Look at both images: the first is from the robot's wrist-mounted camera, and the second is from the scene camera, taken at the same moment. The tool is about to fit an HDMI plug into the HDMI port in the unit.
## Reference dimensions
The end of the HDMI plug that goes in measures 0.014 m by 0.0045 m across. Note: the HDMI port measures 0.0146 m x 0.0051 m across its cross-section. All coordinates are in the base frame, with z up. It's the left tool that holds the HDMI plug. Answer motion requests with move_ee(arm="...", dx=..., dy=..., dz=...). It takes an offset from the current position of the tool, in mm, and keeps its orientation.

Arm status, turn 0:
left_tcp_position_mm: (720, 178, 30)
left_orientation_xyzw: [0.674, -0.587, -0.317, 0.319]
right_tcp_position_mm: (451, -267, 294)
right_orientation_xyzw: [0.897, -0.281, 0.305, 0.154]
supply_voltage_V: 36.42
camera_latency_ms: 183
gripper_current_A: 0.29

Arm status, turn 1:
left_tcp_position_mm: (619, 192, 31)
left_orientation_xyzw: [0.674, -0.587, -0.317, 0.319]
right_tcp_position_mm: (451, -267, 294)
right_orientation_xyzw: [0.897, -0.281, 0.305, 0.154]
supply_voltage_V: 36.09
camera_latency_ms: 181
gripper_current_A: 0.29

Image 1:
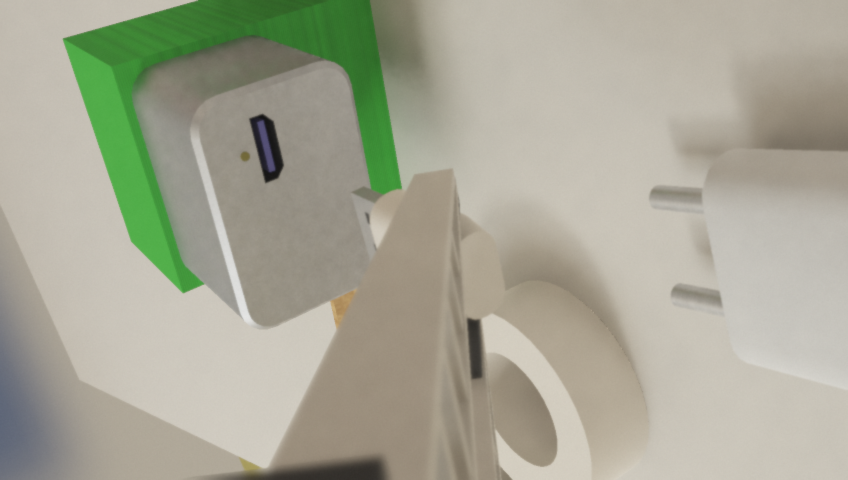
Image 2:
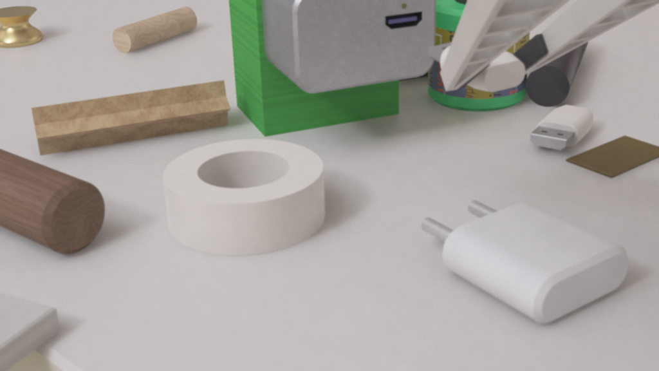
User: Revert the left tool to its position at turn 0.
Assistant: move_ee(arm="left", dx=101, dy=-14, dz=-1)
